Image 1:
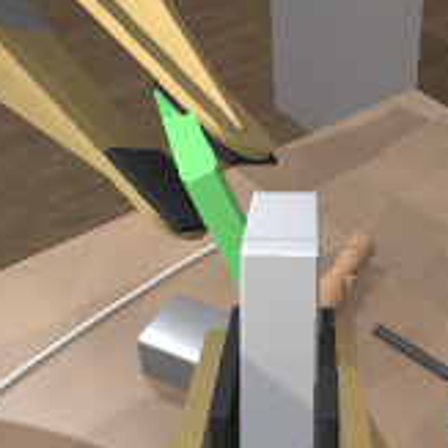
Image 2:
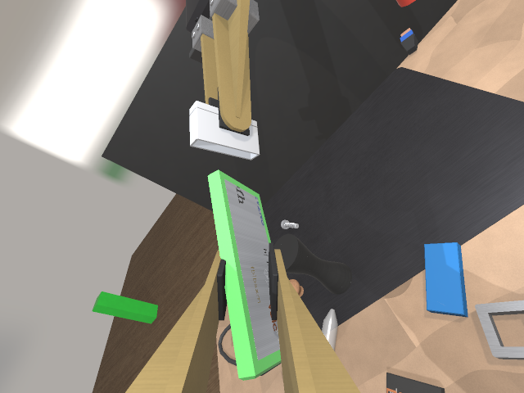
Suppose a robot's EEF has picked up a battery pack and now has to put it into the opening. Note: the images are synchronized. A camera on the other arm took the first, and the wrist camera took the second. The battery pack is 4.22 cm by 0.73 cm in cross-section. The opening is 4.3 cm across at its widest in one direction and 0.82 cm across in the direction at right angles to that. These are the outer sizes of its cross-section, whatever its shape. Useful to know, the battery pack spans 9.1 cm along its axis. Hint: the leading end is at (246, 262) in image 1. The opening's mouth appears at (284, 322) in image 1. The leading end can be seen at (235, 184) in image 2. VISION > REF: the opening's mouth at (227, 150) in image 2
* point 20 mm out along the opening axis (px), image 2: (228, 179)
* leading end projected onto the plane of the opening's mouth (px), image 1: (235, 320)
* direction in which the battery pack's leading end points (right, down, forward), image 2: [-0.22, -0.87, 0.43]
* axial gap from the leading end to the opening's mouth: 25.5 mm
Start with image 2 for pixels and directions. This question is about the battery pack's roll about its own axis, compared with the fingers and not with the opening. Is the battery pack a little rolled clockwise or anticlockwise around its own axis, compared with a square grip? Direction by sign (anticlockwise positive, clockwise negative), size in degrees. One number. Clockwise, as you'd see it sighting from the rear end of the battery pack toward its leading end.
31
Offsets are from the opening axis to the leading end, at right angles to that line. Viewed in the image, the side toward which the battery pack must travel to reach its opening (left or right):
Left
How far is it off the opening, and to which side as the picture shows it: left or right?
4.3 mm to the right
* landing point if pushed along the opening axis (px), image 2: (233, 145)
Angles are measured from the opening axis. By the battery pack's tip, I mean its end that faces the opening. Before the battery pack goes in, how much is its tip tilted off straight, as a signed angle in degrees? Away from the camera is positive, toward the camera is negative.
+11°
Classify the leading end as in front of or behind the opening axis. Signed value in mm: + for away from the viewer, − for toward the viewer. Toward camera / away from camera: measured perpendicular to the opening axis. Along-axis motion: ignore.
-7.0
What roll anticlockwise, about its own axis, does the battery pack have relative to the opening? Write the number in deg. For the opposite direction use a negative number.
-25
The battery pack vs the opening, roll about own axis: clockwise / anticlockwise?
clockwise
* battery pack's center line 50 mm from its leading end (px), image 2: (253, 269)
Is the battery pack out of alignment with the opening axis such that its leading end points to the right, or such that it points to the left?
left
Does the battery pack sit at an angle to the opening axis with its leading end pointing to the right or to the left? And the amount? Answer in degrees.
left, 7°
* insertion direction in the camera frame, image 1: [0.03, 0.25, -0.97]
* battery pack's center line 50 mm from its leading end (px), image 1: (214, 188)
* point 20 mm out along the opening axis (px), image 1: (287, 274)
